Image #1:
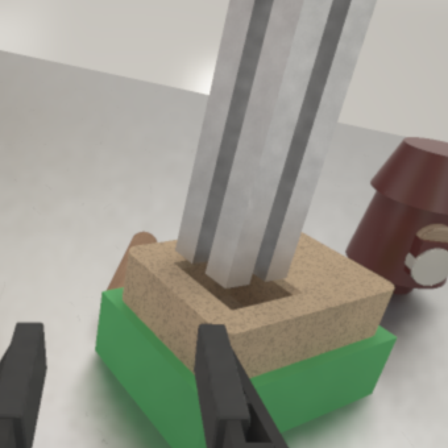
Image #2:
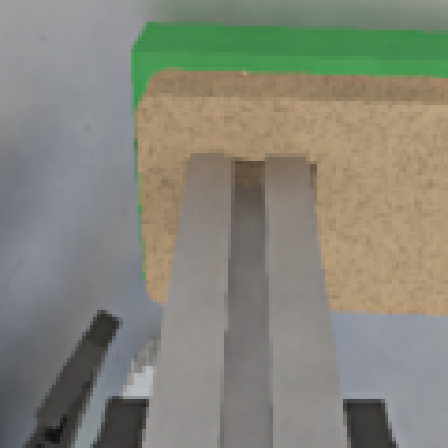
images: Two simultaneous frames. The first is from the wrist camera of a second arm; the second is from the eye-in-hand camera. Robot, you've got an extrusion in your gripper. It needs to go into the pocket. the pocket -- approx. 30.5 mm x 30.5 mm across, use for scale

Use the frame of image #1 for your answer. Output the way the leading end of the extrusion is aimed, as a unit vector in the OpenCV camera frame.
[-0.16, 0.89, 0.43]
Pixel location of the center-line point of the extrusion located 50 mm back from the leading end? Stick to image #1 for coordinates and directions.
(265, 131)
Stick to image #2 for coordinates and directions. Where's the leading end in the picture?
(248, 207)
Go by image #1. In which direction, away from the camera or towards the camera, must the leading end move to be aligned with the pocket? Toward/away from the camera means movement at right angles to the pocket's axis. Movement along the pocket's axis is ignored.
towards
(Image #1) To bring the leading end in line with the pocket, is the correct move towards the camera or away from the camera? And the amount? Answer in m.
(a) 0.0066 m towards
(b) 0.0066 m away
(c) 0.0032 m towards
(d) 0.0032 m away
c
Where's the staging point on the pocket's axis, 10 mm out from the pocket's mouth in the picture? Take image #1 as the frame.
(243, 253)
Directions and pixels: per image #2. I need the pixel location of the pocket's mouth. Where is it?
(250, 219)
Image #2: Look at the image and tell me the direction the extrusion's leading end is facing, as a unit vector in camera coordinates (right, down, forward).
[-0.01, -0.50, 0.87]
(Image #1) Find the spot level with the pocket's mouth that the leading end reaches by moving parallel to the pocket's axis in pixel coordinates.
(228, 271)
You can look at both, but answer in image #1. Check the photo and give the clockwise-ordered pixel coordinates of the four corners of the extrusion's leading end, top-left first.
(174, 250), (233, 243), (286, 278), (225, 288)
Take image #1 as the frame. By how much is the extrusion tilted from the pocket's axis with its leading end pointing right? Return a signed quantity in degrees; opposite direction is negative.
-1
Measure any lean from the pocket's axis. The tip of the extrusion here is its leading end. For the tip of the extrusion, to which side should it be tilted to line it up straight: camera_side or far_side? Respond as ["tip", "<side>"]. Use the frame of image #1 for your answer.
["tip", "far_side"]
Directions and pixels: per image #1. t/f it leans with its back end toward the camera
false
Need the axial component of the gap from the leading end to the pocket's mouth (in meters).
0.0031 m
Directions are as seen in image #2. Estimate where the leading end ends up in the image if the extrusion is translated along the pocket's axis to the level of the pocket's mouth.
(249, 202)
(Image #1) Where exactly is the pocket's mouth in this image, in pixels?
(237, 277)
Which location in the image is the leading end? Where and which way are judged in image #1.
(229, 264)
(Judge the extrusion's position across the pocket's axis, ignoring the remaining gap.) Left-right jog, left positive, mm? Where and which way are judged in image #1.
-3.8 mm
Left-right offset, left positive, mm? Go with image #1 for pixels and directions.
3.8 mm
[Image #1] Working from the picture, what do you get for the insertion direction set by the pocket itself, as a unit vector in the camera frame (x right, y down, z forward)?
[-0.13, 0.87, 0.47]
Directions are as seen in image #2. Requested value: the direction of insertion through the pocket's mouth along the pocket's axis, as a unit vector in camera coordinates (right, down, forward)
[0.04, -0.52, 0.86]
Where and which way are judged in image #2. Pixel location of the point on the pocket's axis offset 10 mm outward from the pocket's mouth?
(248, 236)
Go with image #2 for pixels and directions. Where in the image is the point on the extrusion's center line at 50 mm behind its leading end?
(247, 303)
